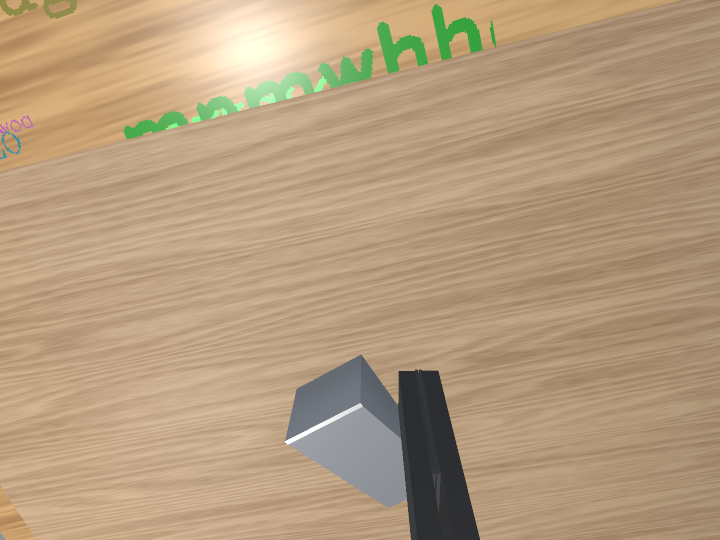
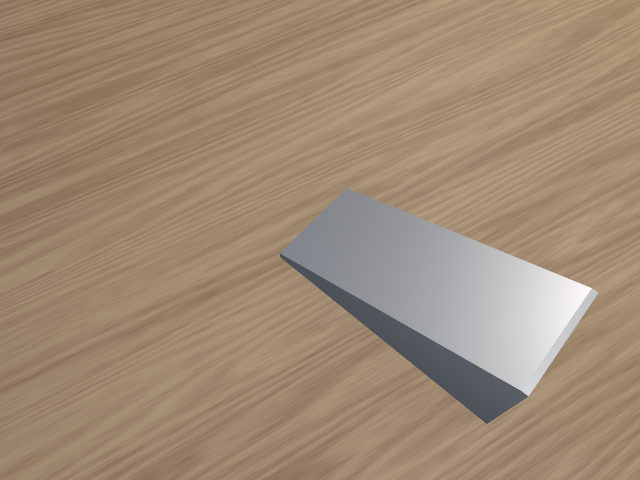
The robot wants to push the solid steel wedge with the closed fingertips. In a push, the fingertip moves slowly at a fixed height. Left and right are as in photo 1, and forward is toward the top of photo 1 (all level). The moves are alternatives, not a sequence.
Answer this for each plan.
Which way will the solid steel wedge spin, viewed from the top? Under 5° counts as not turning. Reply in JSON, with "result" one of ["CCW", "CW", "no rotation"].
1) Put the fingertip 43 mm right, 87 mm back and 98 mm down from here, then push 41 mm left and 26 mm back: {"result": "CW"}
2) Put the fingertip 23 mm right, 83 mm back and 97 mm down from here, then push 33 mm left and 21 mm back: {"result": "CW"}
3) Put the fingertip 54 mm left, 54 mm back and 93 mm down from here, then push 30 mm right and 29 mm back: {"result": "no rotation"}
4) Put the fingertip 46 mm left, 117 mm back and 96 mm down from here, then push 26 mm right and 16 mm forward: {"result": "no rotation"}
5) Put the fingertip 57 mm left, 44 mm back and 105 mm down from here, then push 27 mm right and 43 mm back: {"result": "CCW"}
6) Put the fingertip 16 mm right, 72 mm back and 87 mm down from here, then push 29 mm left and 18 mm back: {"result": "CCW"}
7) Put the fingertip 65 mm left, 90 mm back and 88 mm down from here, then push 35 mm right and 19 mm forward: {"result": "CW"}
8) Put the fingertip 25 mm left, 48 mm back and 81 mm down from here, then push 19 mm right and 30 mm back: {"result": "CW"}
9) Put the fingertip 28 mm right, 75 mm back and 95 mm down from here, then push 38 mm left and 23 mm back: {"result": "CW"}
